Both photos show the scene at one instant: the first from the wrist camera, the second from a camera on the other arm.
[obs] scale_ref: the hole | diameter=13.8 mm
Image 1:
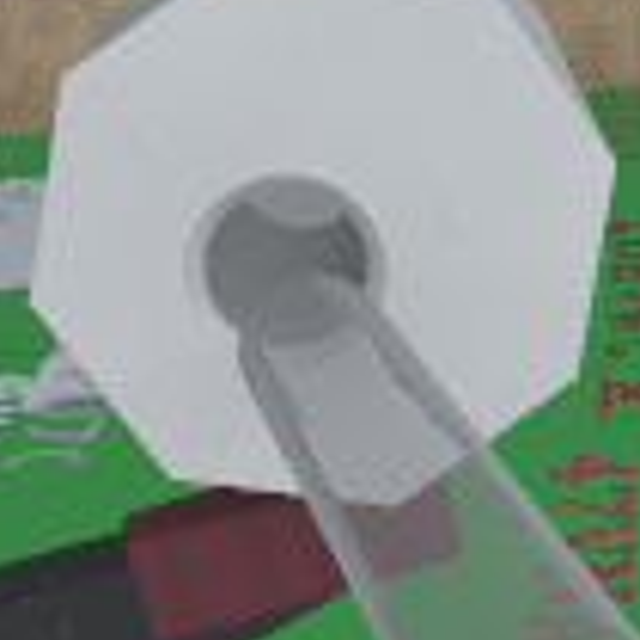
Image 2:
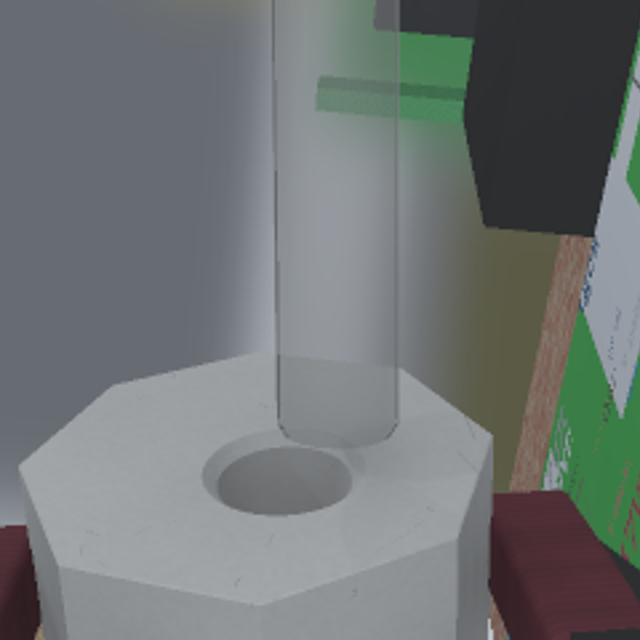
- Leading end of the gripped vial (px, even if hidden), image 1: [311, 344]
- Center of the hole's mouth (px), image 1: [285, 272]
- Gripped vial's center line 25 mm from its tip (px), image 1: [368, 433]
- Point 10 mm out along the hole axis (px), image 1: [281, 303]
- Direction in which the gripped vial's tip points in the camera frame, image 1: [-0.37, -0.16, 0.92]
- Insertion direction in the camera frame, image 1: [-0.18, -0.17, 0.97]
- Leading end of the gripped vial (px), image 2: [337, 430]
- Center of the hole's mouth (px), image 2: [284, 468]
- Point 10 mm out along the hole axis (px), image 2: [279, 379]
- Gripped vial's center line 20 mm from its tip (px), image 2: [336, 234]
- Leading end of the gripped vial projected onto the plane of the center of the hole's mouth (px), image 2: [338, 460]
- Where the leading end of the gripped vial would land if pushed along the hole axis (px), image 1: [312, 333]
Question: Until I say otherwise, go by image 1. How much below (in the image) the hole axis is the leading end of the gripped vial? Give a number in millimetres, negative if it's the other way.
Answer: 5.4
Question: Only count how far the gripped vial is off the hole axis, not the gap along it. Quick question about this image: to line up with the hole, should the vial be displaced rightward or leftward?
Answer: It should be displaced leftward.
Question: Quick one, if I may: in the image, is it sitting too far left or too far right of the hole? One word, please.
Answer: right
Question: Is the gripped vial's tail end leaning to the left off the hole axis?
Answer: No
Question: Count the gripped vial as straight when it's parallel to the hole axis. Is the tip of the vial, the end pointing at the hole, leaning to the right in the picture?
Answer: No
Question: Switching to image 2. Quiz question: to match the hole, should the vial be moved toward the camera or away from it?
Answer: Toward it
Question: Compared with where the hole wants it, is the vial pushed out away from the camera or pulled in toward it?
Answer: Pushed out
